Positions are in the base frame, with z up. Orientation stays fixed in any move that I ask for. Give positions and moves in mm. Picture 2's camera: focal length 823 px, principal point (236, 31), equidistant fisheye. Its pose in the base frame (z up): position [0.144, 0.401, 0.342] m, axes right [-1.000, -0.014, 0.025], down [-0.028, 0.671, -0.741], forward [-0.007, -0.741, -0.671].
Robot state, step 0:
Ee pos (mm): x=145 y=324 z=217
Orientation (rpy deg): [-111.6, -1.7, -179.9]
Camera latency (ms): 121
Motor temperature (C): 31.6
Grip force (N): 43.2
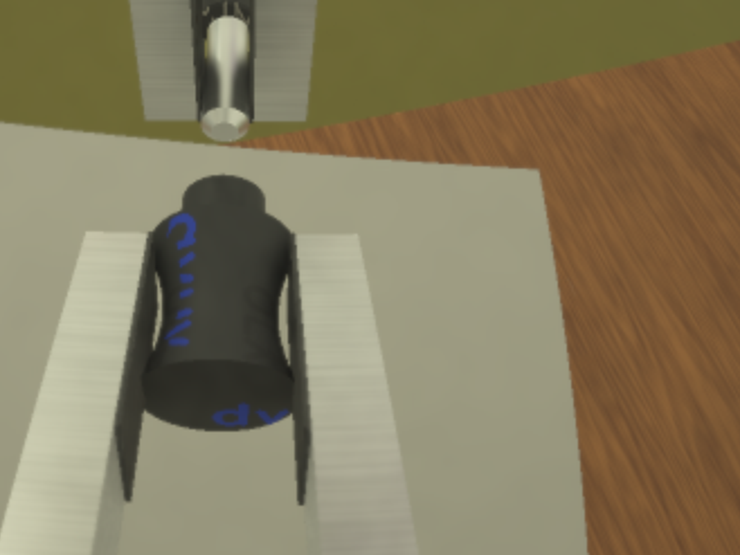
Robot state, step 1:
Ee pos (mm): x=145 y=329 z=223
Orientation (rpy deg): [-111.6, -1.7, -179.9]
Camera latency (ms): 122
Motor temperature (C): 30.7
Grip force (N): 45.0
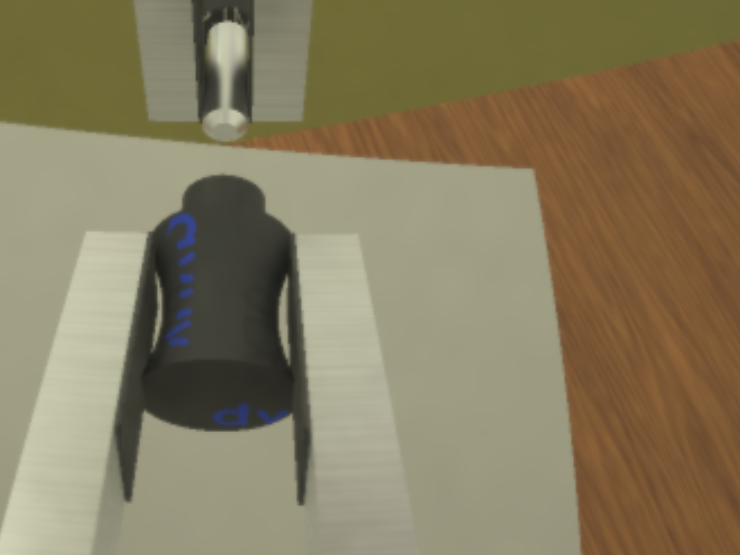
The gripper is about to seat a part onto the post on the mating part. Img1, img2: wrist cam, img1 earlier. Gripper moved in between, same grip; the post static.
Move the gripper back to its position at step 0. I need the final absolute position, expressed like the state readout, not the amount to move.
x=145 y=324 z=217
